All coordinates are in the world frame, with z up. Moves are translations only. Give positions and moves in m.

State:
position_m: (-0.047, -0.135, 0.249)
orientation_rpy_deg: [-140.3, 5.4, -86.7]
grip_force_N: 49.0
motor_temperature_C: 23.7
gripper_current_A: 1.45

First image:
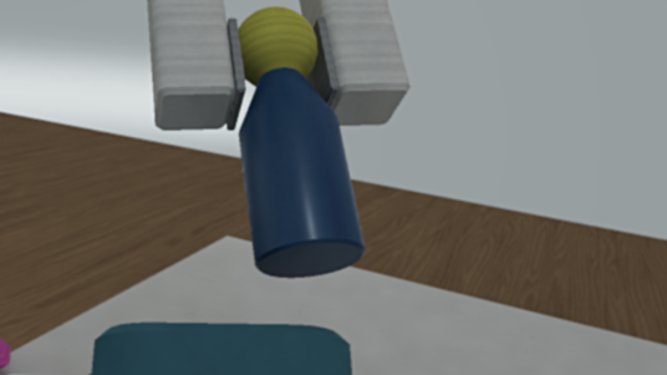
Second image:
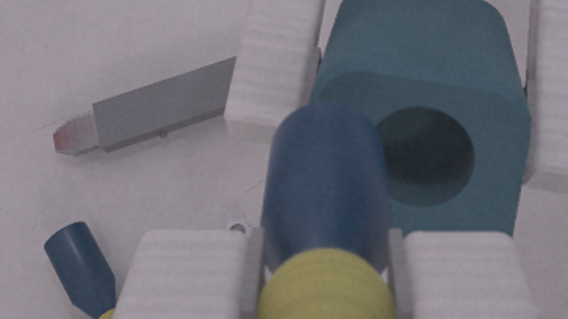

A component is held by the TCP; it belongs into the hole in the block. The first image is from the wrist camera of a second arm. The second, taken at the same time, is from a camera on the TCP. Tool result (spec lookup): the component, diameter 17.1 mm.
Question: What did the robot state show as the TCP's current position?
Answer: (-0.047, -0.135, 0.249)
